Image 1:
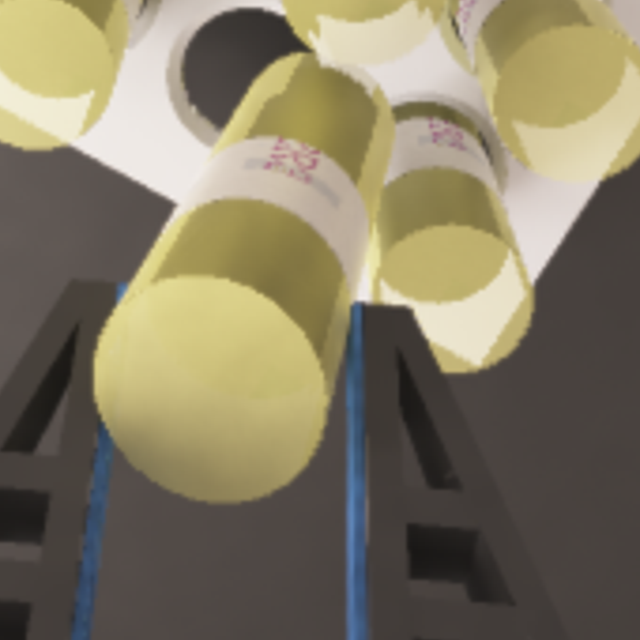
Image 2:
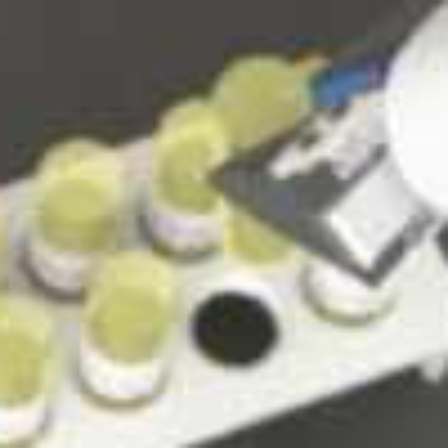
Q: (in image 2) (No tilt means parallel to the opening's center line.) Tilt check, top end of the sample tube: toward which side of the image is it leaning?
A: Left
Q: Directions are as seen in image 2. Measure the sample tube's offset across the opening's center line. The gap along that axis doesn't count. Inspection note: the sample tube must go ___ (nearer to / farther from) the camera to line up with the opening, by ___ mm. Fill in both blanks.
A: Nearer to, 10 mm
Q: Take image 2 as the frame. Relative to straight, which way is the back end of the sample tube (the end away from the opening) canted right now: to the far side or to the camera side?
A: Camera side
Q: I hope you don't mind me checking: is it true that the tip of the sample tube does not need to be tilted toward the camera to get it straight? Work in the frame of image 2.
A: No
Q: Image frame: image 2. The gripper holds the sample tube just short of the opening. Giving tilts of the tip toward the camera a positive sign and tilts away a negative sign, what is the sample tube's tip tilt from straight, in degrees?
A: -7°
